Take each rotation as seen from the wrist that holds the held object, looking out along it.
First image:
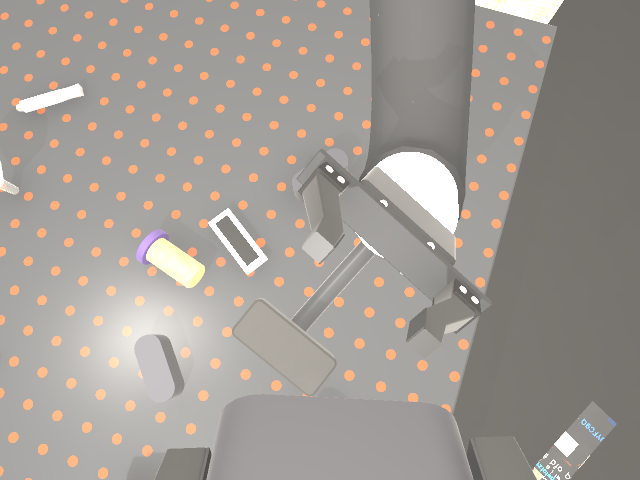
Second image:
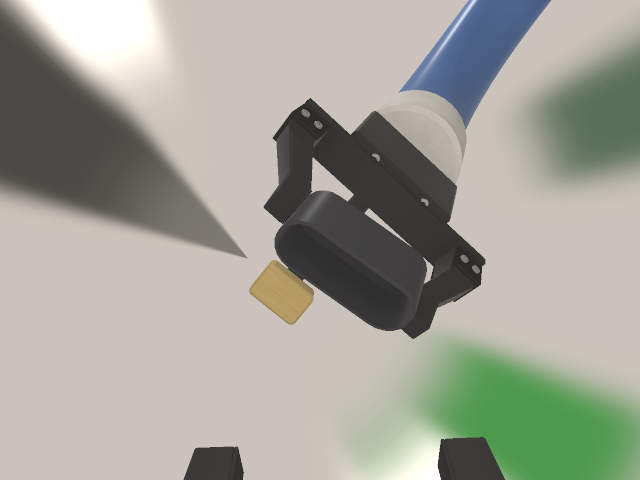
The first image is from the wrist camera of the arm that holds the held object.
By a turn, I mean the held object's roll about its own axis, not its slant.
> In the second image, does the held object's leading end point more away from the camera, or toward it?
Toward

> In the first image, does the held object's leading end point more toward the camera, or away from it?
Away

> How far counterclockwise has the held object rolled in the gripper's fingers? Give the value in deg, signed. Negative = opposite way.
-8

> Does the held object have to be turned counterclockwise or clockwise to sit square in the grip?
Counterclockwise
